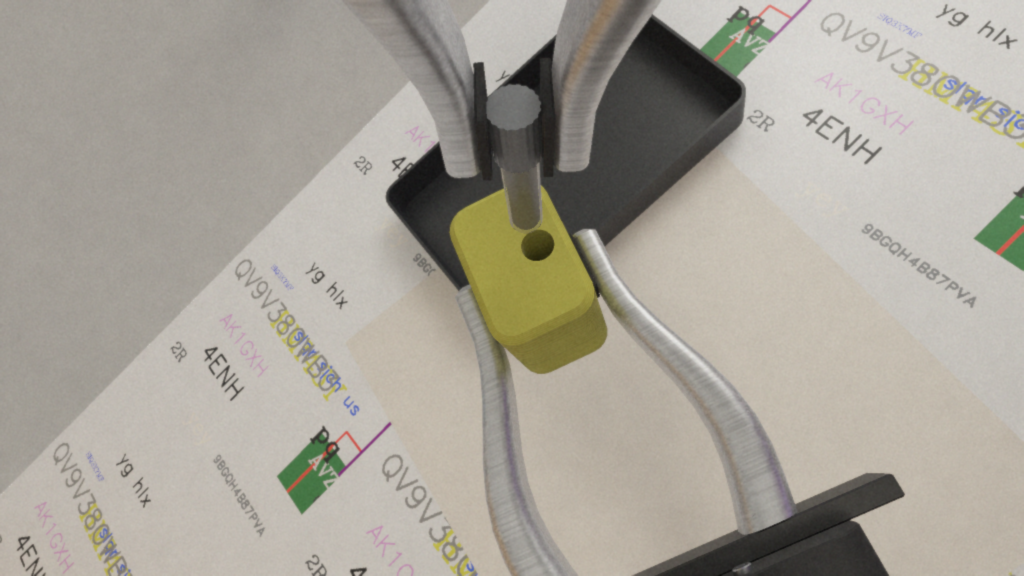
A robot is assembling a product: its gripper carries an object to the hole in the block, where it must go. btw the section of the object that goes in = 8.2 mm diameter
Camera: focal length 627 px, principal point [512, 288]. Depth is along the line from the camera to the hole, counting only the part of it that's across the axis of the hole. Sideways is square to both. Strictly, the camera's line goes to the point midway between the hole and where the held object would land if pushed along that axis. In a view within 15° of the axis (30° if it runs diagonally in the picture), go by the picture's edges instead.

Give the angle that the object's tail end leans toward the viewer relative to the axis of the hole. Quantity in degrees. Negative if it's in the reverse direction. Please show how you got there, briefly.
If it were straight, the object would be seen about 27° from end-on
It's seen about 28° from end-on
Its tail end leans 28 - 27 = 1° away from the viewer, so its tip points toward the viewer
=> -1
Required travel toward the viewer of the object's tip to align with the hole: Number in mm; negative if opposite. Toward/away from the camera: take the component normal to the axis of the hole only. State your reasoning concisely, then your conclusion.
Tip at [526, 220], hole at [537, 245]
Gap along the axis ≈ 16.8 mm
Pushed straight in, it lands at [538, 245]
Its miss has a component of 0.6 px toward the viewer
Scale that way ≈ 3.37 px/mm
Offset = 0.6 / 3.37 = 0.2 mm
=> -0.2
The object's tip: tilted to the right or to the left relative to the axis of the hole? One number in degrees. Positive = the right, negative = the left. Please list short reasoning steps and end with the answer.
Tip at [526, 220]
30 mm back along its center line: [517, 149]
If it were straight, that would be at [496, 159]
The difference has a component of 24.0 px to the right
At about 4.98 px/mm, that's 24.0 / 4.98 = 4.8 mm
Its tail end leans asin(4.8 / 30) = 9° that way, so its tip points to the left
=> -9
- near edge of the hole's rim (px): [544, 259]
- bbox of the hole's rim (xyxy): [521, 229, 554, 261]
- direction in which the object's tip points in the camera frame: [0.08, 0.37, 0.92]
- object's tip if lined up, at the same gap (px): [524, 220]
